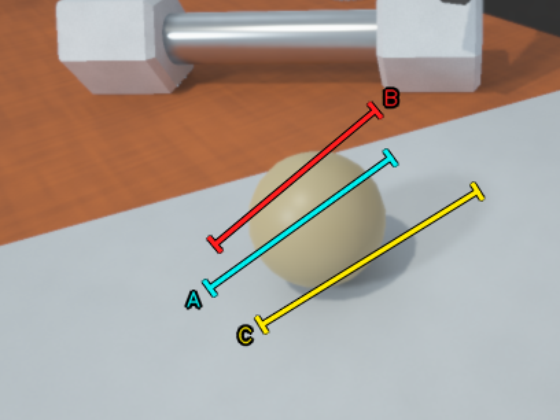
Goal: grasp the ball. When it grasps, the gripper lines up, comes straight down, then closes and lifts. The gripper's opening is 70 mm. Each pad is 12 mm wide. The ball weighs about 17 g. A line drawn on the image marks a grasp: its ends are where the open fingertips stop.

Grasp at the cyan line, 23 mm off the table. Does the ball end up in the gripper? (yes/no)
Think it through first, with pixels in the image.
Open fingertips: [209, 288] and [390, 157]
Way in: clear.
The fingers overlap it by 15 mm from their tips.
Width at the pads: 36 mm
Once gripped, the pads press on it about 10° from head-on.
Weight: about 17 g
Center of mass: [318, 219], 1 mm horizontally from the middle of where it's gripped
The pads can hold that.
Answer: yes
